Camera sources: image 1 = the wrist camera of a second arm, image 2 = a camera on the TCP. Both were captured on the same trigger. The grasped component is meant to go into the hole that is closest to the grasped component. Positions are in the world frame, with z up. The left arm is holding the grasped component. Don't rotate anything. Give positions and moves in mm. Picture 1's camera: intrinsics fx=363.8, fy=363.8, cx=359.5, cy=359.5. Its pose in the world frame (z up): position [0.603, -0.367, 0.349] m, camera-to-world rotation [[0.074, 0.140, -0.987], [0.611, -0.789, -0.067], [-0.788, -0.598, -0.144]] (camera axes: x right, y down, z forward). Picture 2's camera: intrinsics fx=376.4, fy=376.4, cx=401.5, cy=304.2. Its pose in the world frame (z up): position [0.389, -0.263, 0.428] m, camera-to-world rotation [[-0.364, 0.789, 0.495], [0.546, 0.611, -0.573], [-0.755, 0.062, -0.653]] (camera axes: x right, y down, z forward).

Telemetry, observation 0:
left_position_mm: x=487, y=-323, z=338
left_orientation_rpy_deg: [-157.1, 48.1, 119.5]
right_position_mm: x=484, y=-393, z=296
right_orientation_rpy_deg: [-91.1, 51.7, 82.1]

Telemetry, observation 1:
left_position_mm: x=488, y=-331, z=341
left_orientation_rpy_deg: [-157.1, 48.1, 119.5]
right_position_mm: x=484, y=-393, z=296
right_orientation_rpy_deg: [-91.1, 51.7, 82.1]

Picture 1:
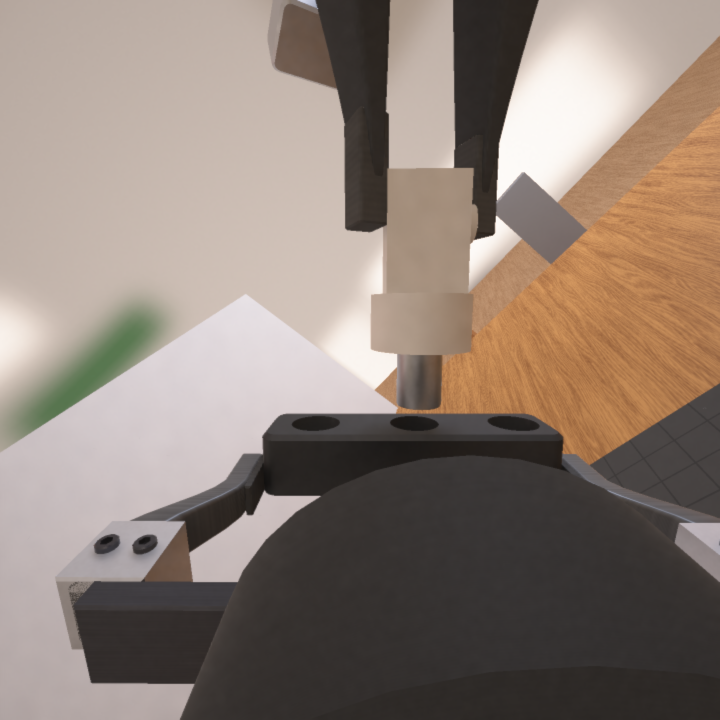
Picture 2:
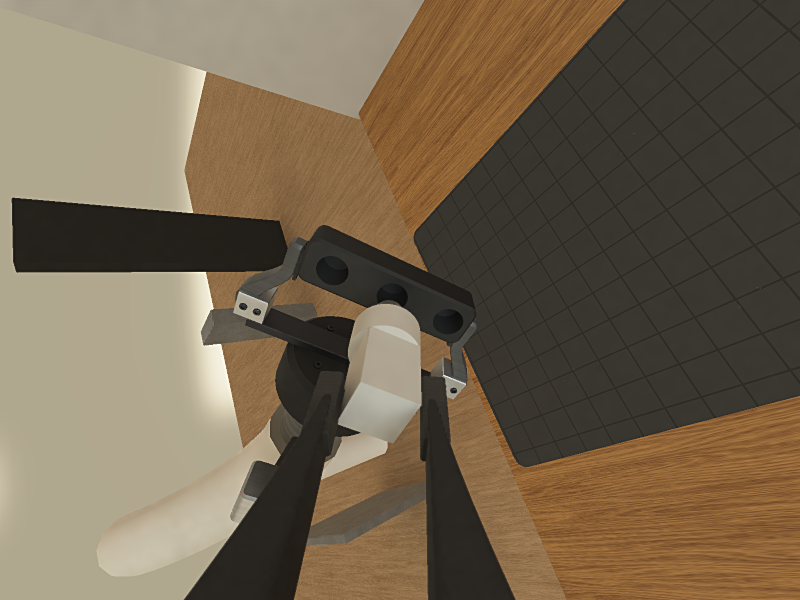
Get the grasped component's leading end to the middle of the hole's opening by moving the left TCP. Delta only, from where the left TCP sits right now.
x=-4, y=-6, z=-4
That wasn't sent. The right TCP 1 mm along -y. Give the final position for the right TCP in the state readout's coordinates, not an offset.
x=484, y=-394, z=296
